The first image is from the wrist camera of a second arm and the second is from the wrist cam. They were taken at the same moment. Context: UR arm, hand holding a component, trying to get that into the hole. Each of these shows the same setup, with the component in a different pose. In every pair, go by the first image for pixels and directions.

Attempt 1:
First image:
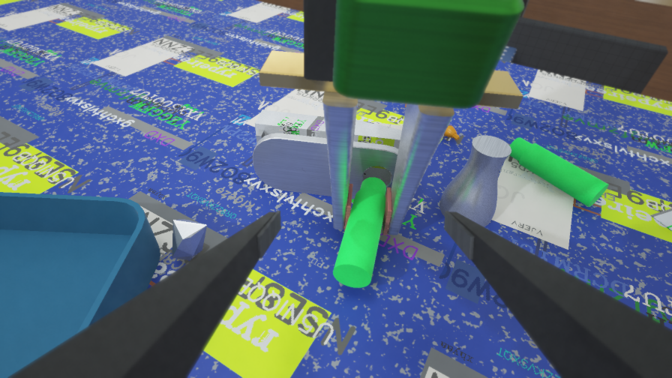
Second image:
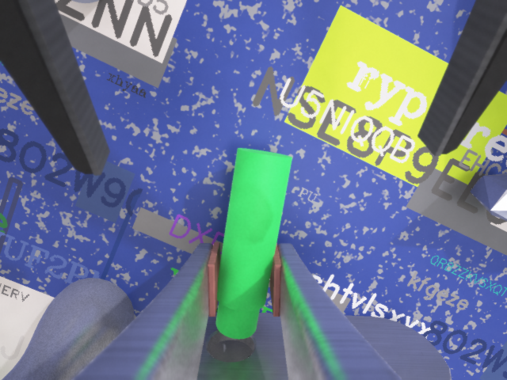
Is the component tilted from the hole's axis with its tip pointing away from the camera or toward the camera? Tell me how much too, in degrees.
toward, 1 degree
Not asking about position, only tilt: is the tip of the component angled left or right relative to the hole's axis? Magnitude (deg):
right, 7 degrees
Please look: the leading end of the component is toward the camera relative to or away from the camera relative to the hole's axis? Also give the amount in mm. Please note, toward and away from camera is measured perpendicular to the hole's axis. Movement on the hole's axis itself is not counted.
away, 1.5 mm
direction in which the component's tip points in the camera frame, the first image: [0.23, -0.66, 0.71]
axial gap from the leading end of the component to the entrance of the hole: 5.6 mm

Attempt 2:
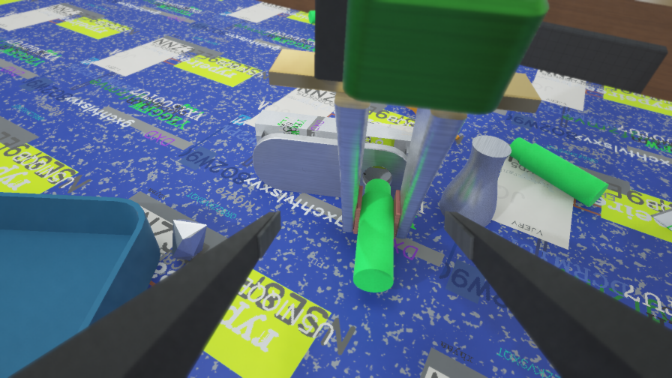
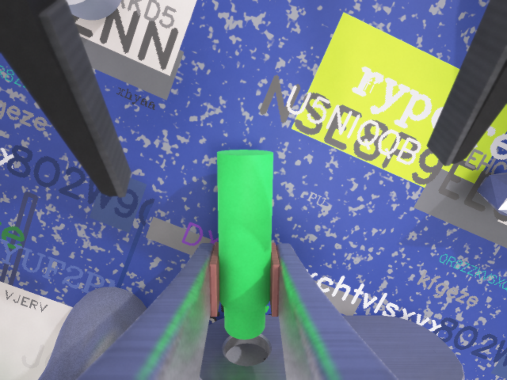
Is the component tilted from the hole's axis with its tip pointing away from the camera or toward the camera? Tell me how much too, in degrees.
0 degrees
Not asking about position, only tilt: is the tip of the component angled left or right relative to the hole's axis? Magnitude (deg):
0 degrees
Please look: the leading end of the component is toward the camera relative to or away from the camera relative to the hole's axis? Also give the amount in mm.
away, 0.3 mm
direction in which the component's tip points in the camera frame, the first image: [0.12, -0.66, 0.74]
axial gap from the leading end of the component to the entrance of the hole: 8.1 mm

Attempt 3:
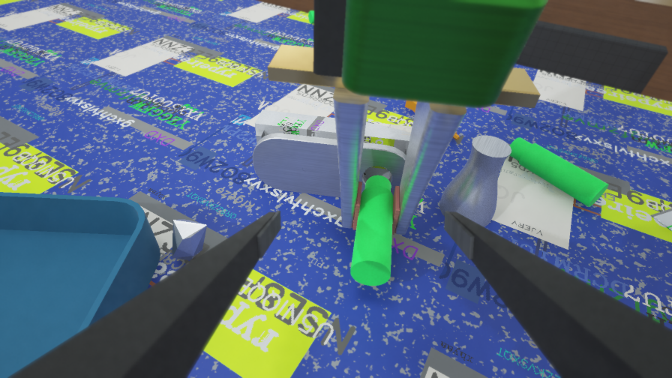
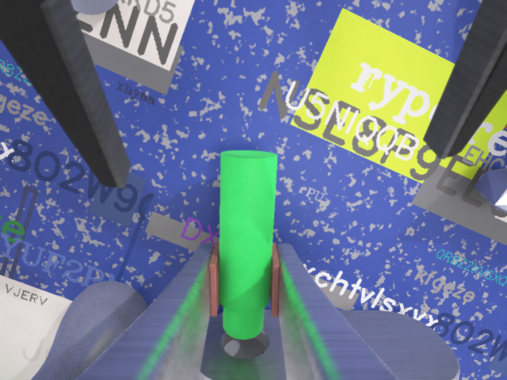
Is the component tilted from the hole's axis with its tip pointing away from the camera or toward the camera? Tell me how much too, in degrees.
away, 2 degrees
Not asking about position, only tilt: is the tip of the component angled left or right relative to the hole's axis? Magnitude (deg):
right, 1 degree
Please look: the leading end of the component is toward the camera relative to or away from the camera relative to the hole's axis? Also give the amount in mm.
toward, 0.5 mm
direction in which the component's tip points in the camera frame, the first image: [0.14, -0.64, 0.76]
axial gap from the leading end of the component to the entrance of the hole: 6.3 mm

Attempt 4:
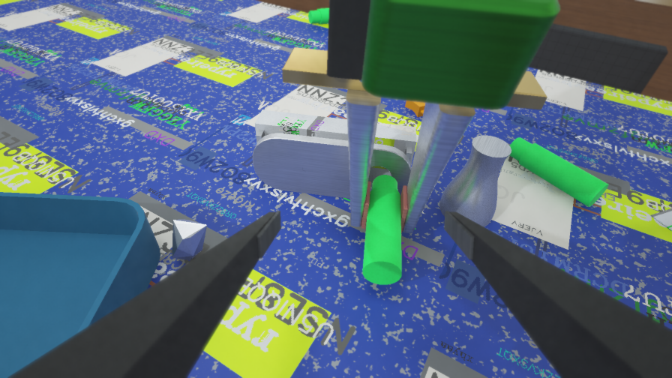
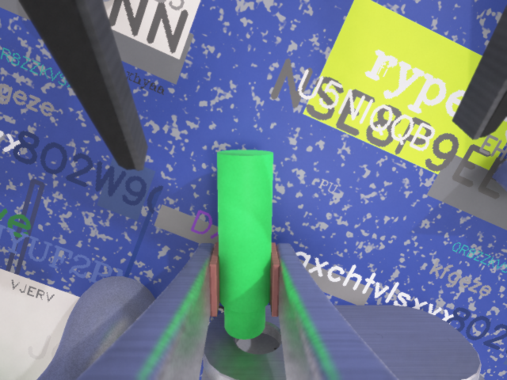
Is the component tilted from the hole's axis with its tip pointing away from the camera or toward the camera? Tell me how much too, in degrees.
0 degrees
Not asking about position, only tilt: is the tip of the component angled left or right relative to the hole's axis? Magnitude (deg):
0 degrees
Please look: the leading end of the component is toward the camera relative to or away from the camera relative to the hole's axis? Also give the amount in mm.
away, 1.6 mm
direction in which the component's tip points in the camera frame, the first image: [0.12, -0.66, 0.74]
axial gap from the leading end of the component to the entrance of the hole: 2.9 mm
